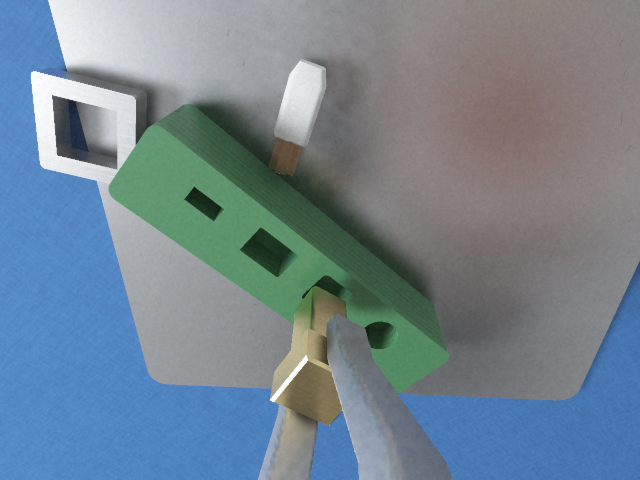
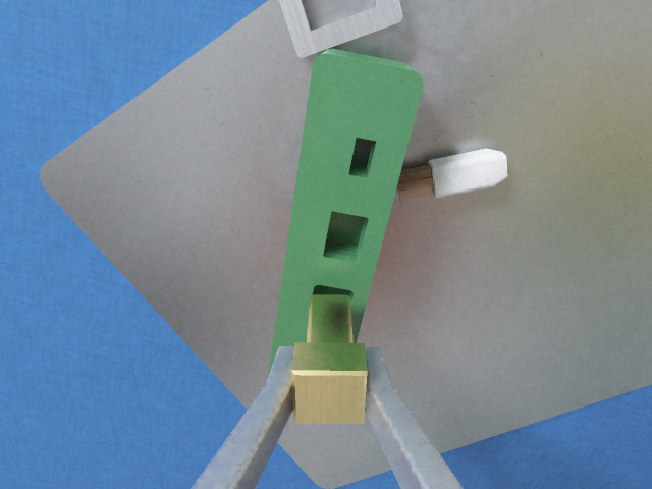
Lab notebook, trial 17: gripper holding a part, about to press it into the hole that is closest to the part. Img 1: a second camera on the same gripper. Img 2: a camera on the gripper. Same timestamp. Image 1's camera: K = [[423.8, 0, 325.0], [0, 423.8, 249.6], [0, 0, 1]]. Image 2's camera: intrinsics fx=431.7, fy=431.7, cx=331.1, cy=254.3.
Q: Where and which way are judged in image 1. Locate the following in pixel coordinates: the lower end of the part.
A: [320, 307]
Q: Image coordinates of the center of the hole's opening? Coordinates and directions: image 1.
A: [327, 296]
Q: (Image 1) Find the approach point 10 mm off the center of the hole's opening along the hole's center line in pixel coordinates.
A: [326, 311]
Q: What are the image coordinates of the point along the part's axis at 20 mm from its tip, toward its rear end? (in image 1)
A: [319, 339]
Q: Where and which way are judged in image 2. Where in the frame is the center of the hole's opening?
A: [330, 304]
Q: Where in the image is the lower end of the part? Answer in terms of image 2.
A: [330, 311]
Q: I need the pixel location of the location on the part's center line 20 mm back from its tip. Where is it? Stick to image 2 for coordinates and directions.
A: [329, 343]
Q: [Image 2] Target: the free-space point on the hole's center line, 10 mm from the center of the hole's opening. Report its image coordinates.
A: [329, 318]
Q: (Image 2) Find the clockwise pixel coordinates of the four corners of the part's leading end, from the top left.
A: [309, 294], [350, 295], [349, 327], [310, 327]
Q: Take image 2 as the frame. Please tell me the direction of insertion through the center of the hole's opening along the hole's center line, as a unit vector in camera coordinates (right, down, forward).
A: [0.05, -0.47, 0.88]
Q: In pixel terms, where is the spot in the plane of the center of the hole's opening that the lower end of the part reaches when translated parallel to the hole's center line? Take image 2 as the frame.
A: [331, 298]
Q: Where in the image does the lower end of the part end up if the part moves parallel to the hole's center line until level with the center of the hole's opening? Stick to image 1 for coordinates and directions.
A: [321, 293]
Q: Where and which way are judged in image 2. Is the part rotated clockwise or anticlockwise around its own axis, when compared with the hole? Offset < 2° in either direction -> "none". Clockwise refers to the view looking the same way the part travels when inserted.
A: anticlockwise
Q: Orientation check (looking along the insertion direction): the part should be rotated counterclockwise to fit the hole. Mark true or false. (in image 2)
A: False
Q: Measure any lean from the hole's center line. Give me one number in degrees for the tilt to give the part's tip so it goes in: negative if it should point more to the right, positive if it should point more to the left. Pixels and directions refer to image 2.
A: -2.7°
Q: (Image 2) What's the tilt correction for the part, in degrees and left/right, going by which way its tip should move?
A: 2.7° right
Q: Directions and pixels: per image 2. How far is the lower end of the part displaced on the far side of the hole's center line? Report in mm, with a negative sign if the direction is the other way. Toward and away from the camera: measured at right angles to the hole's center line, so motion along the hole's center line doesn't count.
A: -3.2
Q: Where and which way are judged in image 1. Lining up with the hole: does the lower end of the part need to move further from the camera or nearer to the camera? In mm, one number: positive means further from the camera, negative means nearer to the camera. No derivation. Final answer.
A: 1.7
